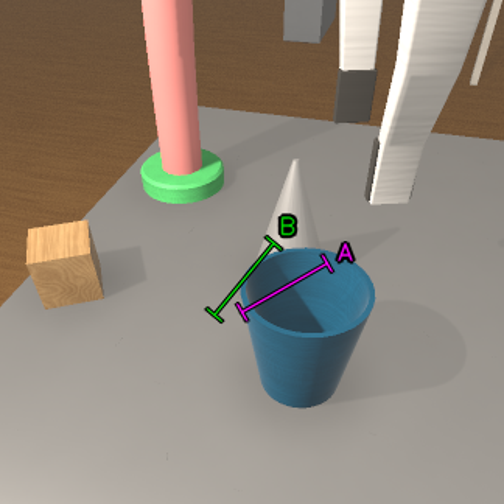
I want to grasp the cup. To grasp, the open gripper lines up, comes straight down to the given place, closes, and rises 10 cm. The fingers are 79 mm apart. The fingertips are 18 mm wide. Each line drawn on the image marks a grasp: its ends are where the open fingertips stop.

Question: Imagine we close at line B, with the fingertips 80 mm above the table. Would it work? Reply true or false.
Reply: false
